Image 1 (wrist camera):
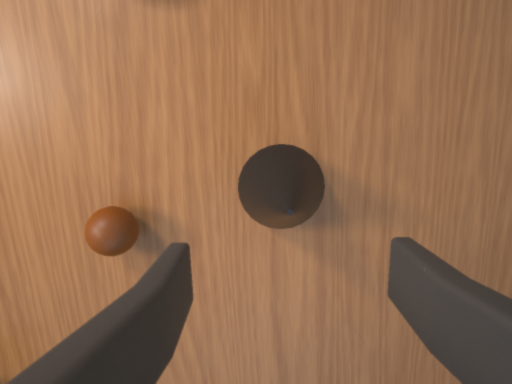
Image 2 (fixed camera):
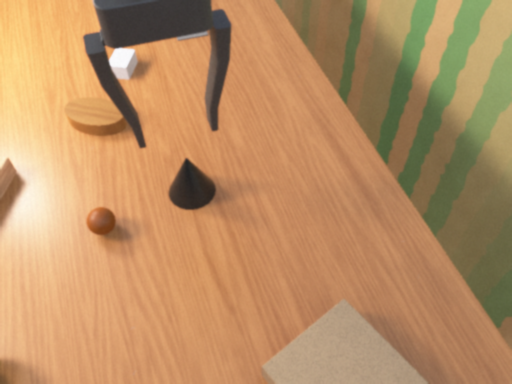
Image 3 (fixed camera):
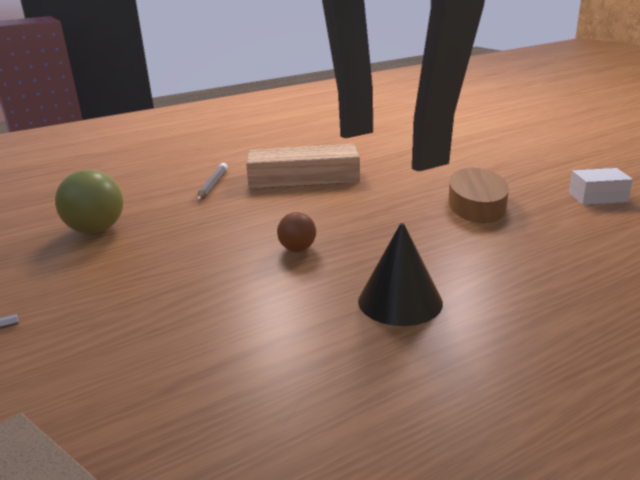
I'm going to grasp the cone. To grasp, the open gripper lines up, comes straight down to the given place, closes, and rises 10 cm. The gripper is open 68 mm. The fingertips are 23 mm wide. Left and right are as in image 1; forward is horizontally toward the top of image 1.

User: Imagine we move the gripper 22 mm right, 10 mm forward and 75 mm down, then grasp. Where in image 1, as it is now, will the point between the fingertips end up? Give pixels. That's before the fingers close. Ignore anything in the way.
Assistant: [316, 194]

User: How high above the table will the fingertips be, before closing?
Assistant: 35 mm

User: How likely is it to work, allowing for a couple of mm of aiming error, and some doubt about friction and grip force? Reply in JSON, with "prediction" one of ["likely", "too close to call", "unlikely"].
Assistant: {"prediction": "likely"}

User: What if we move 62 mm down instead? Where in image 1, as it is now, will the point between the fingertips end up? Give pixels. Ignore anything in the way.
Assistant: [278, 217]

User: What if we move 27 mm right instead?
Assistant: [367, 271]

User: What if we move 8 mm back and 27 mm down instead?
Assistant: [283, 259]

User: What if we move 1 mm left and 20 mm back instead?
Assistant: [284, 322]
